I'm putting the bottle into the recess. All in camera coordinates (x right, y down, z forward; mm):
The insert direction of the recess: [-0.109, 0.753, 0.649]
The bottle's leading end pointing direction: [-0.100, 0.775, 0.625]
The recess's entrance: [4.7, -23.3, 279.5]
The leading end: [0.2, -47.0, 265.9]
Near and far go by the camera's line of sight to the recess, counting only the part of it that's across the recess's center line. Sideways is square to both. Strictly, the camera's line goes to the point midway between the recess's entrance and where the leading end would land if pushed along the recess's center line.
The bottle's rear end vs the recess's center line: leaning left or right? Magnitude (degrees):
Left, 1°

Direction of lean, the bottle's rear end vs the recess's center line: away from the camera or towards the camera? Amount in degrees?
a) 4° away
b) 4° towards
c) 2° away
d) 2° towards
c

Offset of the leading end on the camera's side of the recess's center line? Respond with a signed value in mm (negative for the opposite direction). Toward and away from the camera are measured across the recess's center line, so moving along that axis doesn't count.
-4

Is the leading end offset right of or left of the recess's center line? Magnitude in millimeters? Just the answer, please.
Left, 8 mm
